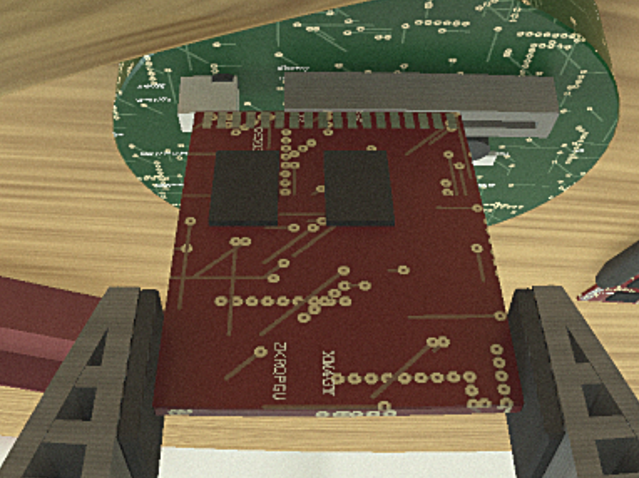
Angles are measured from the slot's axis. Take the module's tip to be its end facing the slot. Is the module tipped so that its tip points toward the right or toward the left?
Its tip points toward the left.

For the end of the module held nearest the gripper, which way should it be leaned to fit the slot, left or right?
left

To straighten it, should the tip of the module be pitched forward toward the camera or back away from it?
The tip should be pitched forward toward the camera.

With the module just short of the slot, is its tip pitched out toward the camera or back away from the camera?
Back away from the camera

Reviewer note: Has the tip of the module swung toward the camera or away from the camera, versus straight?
The tip has swung 21° away from the camera.

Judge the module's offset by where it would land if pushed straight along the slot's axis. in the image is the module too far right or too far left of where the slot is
too far left

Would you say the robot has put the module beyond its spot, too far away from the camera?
No

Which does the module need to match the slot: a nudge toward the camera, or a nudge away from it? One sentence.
It needs a nudge away from the camera.

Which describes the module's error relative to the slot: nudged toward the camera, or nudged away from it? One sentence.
It's nudged toward the camera.
